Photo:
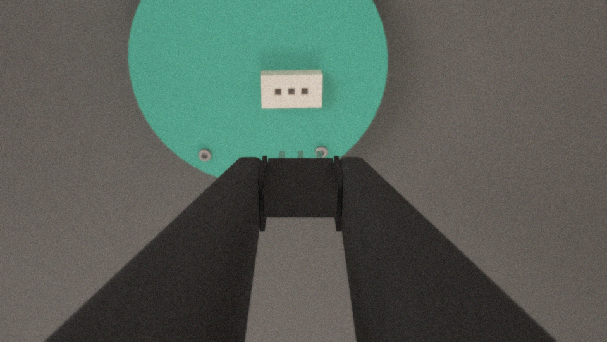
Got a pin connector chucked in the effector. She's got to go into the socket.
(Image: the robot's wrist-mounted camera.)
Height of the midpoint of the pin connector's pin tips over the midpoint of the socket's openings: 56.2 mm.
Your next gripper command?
Tilt the pin connector's back end 3° right and 6° to the far side, pivoting on its tip. Move the pin connector 2.4 mm to the far side. Then slide it straight in.
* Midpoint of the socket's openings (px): (291, 91)
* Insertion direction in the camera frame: [-0.06, -0.48, 0.88]
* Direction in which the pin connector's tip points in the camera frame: [0.00, -0.39, 0.92]
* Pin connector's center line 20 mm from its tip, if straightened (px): (305, 191)
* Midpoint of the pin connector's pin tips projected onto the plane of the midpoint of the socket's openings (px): (291, 85)
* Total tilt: 7°
